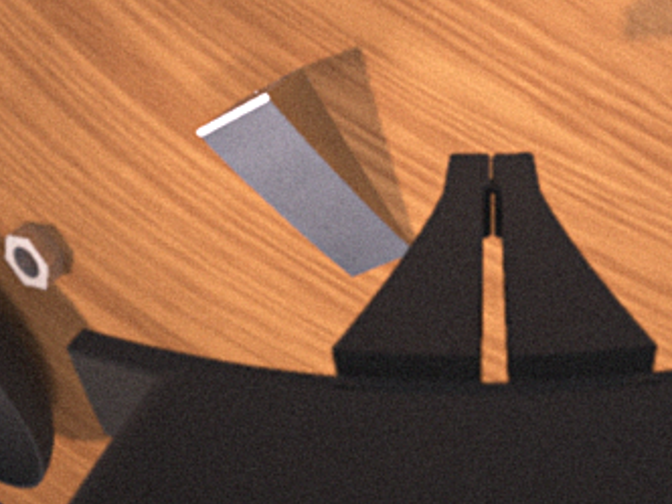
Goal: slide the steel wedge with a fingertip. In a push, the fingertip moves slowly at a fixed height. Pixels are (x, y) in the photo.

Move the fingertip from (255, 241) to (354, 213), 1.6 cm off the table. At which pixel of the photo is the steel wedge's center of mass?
(300, 163)

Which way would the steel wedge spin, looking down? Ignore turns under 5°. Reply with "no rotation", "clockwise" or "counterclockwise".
counterclockwise
